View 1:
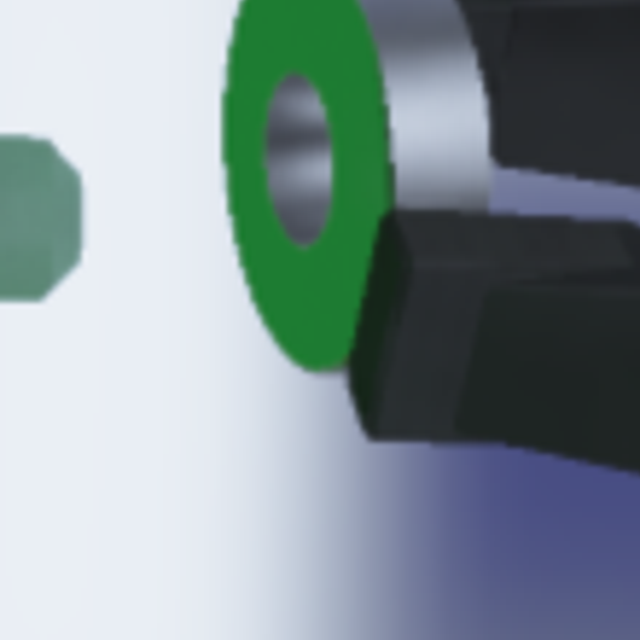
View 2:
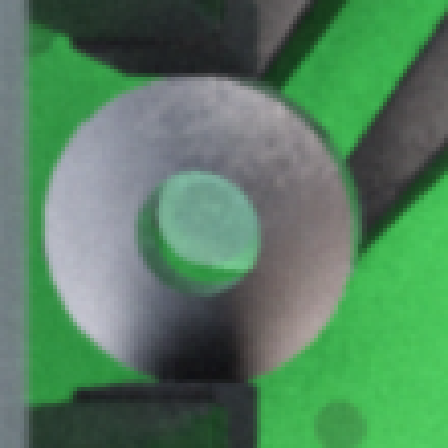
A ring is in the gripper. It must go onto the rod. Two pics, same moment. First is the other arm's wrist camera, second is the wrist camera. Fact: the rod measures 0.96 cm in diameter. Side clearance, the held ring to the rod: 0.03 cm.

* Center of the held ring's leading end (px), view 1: (297, 160)
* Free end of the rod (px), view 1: (78, 218)
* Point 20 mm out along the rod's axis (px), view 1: (414, 220)
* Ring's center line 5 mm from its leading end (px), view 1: (376, 154)
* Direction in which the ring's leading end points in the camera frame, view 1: [-0.95, 0.09, -0.29]
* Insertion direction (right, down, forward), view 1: [-0.99, 0.00, -0.12]
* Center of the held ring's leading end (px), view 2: (211, 223)
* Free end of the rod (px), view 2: (204, 211)
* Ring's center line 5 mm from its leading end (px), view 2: (199, 232)
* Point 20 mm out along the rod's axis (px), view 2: (159, 196)
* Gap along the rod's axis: 13.0 mm
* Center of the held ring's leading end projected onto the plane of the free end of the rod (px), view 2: (236, 231)
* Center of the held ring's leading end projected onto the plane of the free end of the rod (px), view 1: (78, 158)
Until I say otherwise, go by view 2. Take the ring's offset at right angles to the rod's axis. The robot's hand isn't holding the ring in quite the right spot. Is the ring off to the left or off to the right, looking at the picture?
It's off to the right.
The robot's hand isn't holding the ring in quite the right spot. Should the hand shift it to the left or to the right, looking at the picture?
It should shift it to the left.
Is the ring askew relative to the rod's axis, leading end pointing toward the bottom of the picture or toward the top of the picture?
Up
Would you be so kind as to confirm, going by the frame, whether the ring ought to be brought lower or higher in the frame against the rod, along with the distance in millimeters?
Higher, 1.9 mm
